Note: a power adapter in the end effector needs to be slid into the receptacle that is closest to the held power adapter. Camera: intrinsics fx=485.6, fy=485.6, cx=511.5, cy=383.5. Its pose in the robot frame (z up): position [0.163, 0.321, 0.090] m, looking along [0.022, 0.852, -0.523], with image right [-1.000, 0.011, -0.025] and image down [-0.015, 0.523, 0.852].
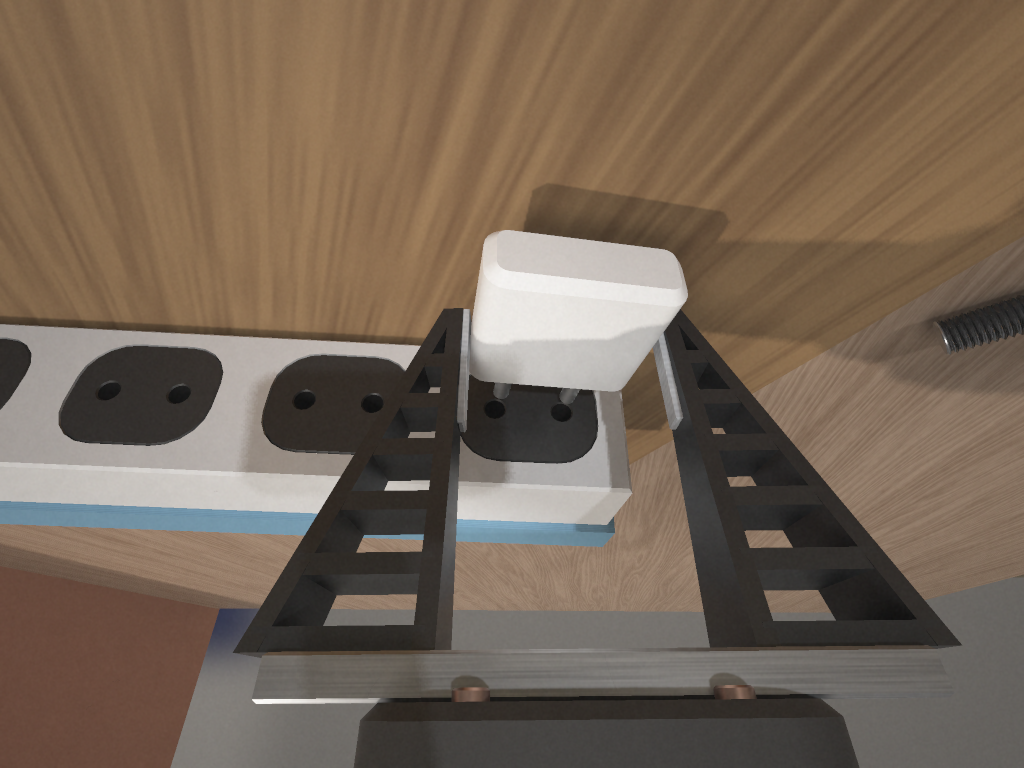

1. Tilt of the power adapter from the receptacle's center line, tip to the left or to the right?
Left
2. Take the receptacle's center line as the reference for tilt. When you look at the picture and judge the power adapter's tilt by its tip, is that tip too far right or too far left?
The tip is too far left.
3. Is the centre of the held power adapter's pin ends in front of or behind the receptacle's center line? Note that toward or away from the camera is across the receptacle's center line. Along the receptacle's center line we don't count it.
Behind
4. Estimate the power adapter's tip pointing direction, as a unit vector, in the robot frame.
[0.17, 0.98, -0.01]
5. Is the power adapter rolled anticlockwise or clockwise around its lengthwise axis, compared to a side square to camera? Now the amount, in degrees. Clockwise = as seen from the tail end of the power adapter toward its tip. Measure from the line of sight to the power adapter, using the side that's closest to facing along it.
21° anticlockwise
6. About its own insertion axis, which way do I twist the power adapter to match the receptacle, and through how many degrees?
Clockwise, through 2 degrees.
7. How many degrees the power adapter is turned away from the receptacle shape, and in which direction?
2° counterclockwise
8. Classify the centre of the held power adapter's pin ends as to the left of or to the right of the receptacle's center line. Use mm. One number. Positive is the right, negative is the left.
1
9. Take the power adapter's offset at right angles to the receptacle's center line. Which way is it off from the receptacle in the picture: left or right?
Right
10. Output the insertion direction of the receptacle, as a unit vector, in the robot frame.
[0.06, 1.00, 0.00]
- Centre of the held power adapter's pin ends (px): (533, 395)
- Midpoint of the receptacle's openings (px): (528, 410)
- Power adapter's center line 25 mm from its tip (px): (554, 345)
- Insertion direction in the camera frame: [-0.05, 0.52, 0.85]
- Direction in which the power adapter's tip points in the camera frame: [-0.16, 0.50, 0.85]
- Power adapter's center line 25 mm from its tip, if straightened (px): (543, 343)
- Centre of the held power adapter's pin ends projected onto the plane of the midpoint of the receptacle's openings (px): (533, 399)
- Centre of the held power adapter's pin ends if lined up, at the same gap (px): (529, 405)
